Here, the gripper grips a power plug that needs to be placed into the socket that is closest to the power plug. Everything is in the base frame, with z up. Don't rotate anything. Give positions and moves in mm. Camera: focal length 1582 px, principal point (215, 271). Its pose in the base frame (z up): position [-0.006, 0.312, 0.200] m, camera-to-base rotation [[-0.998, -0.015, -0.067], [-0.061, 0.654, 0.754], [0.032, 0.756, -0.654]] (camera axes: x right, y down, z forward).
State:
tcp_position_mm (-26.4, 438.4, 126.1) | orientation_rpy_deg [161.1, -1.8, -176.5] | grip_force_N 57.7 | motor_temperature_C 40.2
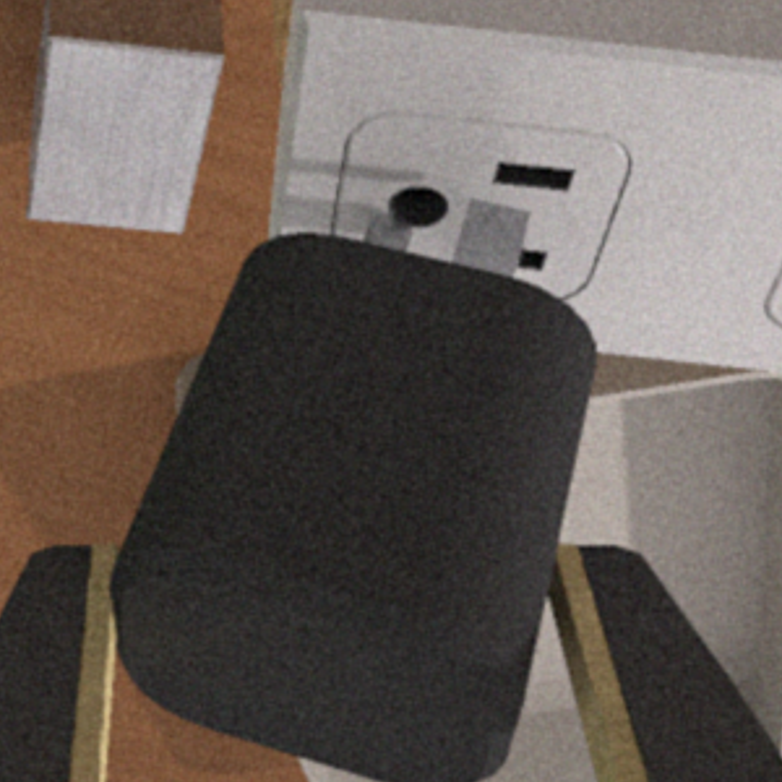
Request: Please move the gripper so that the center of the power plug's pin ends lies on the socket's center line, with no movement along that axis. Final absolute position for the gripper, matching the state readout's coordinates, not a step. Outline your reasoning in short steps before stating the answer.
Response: Now at (-26.4, 438.4, 126.1)
Move by (-2.5, -2.3, 0.3)
x: -26.4 - 2.5 = -28.9
y: 438.4 - 2.3 = 436.1
z: 126.1 + 0.3 = 126.4
Answer: (-28.9, 436.1, 126.4)

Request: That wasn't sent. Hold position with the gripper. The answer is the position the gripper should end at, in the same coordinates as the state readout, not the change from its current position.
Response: (-26.4, 438.4, 126.1)
